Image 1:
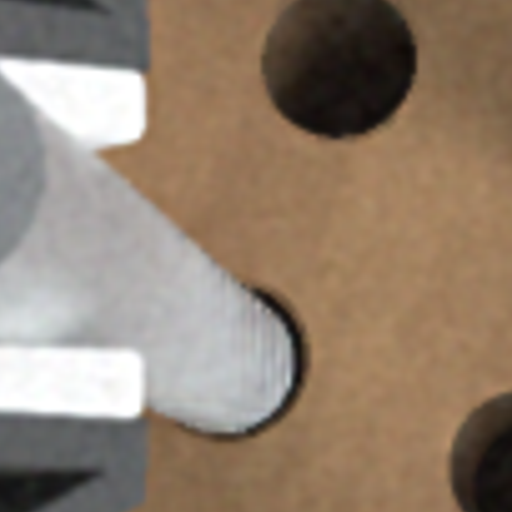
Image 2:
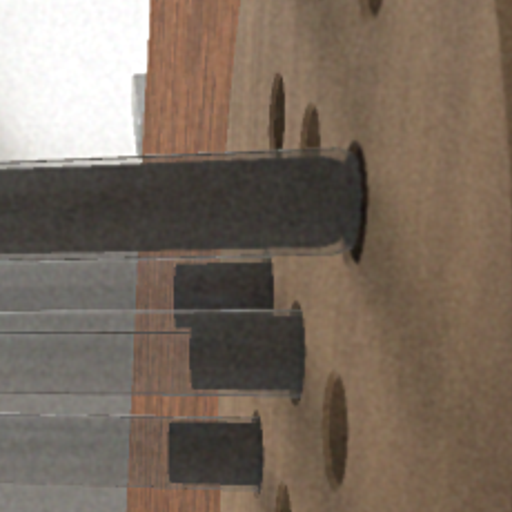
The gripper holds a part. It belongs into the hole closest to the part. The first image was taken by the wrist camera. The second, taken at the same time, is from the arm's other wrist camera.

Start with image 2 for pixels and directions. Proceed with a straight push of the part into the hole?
Yes. It's lined up and straight, so push it straight in.
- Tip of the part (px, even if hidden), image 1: (224, 363)
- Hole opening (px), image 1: (225, 357)
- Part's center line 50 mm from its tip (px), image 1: (73, 268)
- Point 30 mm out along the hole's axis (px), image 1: (145, 308)
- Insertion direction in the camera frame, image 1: [0.19, 0.01, 0.98]
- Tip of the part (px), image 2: (350, 201)
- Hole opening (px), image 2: (352, 206)
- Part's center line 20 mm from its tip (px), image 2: (66, 209)
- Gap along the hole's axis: 0.2 mm
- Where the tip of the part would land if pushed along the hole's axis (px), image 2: (352, 201)
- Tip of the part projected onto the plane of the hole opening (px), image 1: (225, 364)

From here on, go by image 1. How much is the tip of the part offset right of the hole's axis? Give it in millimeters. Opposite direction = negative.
0.0
